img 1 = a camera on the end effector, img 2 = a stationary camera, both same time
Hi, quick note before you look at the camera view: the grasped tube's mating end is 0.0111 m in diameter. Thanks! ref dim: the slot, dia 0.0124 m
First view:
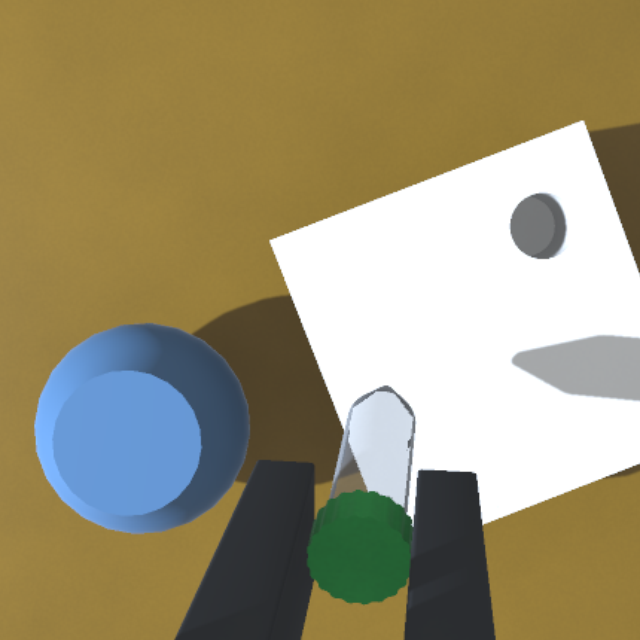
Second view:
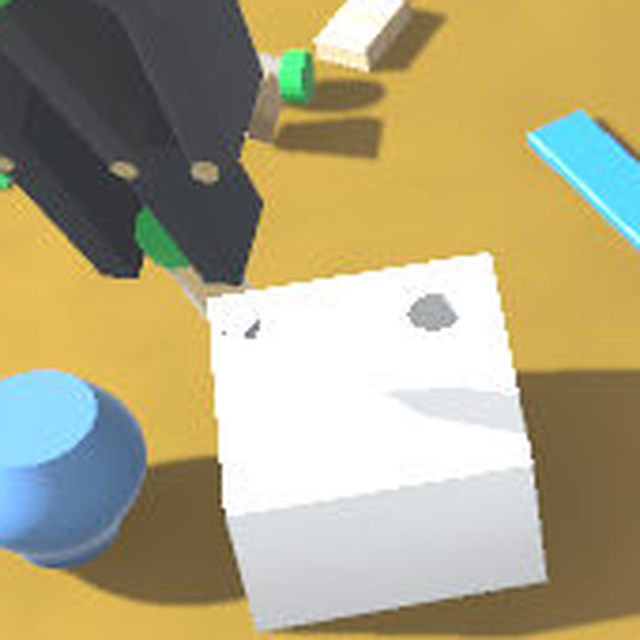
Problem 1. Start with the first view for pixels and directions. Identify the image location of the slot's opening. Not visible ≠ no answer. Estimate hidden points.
[542, 226]

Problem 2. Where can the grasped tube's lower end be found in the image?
[386, 392]

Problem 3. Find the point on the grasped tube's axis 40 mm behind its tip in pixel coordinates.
[364, 532]

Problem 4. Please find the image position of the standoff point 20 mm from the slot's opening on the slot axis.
[564, 225]

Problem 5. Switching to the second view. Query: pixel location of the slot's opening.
[435, 311]

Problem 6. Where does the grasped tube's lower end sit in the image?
[252, 333]

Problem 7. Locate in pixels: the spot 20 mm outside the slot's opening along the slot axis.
[425, 244]

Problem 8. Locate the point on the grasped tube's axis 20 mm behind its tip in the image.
[217, 287]

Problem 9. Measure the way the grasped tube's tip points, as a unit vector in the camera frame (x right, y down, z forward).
[0.17, 0.45, 0.88]

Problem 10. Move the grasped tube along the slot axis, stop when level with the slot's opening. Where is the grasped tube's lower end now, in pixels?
[266, 391]

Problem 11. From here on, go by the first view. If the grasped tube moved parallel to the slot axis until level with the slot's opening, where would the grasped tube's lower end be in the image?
[383, 377]

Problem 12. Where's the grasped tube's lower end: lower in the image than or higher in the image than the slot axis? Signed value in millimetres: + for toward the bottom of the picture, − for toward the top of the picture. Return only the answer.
+28.5

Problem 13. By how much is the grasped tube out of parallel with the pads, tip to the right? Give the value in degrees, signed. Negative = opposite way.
0

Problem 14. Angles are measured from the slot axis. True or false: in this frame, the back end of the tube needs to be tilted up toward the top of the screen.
True

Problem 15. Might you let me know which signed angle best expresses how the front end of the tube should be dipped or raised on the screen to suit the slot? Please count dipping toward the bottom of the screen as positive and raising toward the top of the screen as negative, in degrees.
+19°

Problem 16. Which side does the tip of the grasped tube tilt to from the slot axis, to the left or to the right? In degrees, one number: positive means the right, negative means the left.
+6
